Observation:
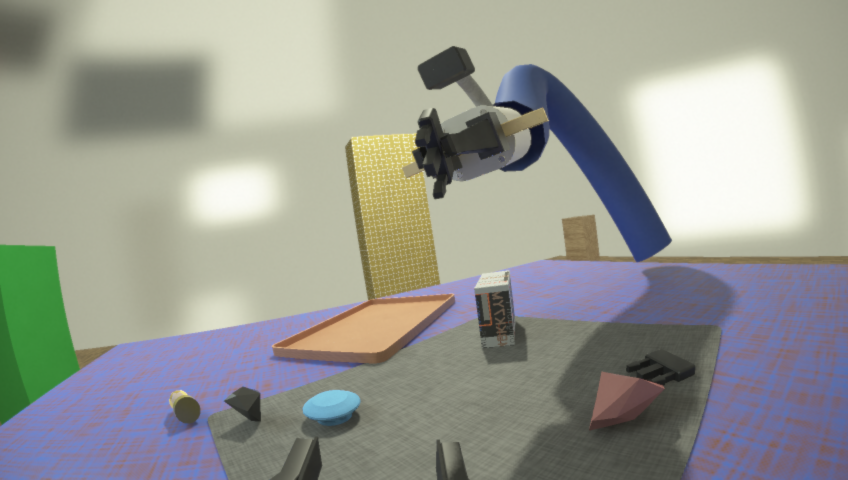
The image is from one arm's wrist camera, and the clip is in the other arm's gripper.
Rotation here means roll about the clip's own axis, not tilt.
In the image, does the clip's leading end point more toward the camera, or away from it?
toward
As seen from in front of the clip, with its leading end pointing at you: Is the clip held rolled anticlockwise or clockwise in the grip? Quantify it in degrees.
clockwise, 15 degrees
